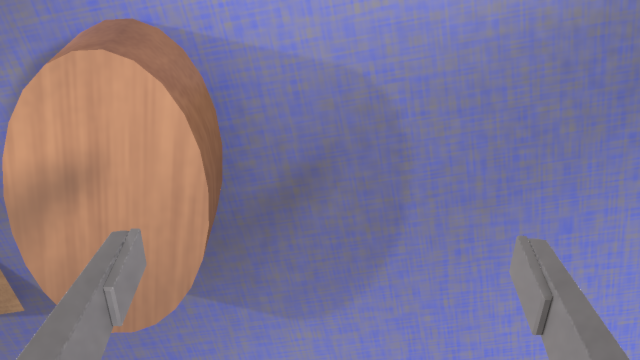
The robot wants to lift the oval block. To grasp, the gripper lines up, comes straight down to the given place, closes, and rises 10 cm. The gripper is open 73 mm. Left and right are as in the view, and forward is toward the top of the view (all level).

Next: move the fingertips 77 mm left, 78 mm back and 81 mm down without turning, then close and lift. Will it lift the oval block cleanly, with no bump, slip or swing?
Yes

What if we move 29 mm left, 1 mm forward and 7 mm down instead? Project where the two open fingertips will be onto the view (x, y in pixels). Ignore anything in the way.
(17, 220) and (365, 227)

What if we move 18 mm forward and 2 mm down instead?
(132, 165) and (525, 172)

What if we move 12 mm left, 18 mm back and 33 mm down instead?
(140, 224) and (421, 229)

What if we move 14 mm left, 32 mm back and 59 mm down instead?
(164, 210) and (401, 215)

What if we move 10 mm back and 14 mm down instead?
(167, 241) and (489, 247)
